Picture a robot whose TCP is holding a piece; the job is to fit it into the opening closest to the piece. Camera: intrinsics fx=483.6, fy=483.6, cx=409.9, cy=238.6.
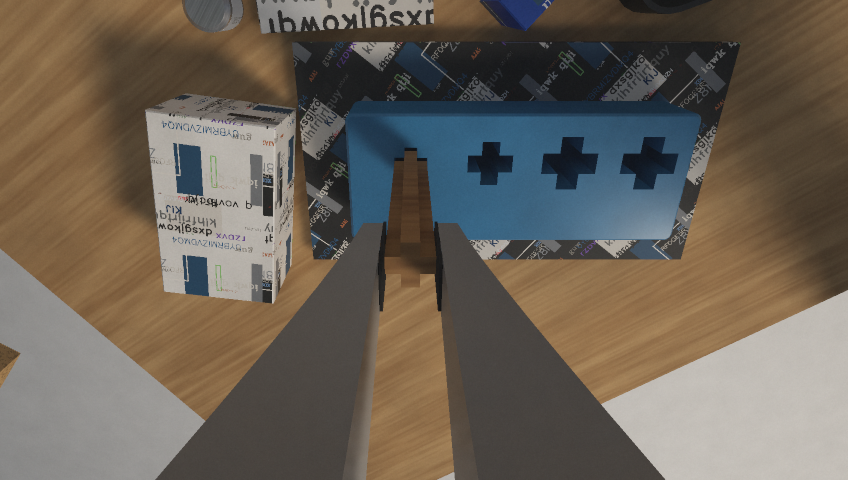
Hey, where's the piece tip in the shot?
(410, 166)

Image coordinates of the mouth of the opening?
(410, 163)

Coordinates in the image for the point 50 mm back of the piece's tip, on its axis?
(410, 208)

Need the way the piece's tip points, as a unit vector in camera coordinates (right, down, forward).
[0.00, -0.44, 0.90]

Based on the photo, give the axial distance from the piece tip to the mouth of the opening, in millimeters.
4.0 mm

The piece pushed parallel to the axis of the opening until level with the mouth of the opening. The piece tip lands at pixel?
(410, 164)

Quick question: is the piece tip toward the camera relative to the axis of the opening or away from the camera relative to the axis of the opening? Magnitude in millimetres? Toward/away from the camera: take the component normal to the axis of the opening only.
away, 0.1 mm

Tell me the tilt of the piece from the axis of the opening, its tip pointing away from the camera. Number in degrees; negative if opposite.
0.1

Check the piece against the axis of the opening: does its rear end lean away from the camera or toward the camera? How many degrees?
toward, 0.1 degrees
